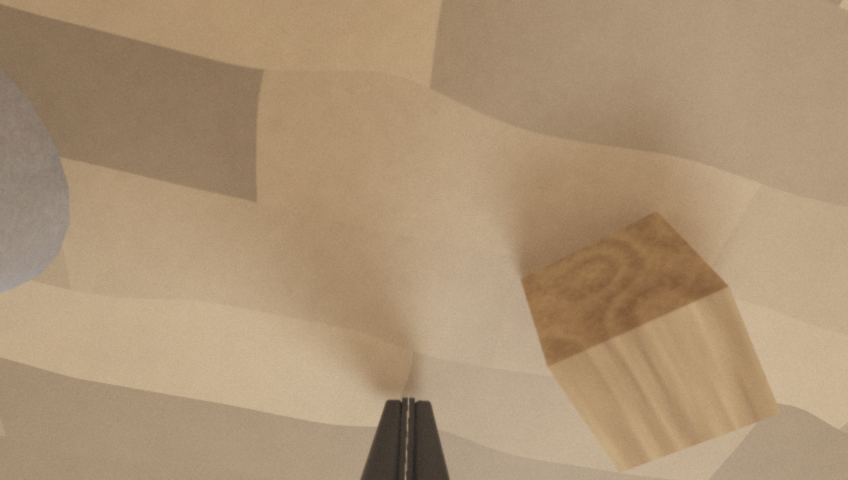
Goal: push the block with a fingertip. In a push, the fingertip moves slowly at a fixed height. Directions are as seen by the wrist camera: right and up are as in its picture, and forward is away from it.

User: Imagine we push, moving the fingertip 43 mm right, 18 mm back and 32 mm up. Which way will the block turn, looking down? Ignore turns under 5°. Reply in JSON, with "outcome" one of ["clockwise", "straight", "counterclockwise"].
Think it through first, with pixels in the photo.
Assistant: The push goes from (407, 418) to (592, 304).
In the photo, it goes mostly right.
The center of mass is at (638, 340). Projected to the push's height, it's at (627, 321).
The push's line passes above the center of mass.
Pushing right, above the center of mass, turns it clockwise.
Answer: {"outcome": "clockwise"}

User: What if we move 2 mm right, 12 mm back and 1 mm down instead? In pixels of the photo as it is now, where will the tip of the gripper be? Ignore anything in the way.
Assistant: (415, 441)

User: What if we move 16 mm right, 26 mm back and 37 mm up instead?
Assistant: (477, 288)

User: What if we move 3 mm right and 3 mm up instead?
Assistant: (420, 406)
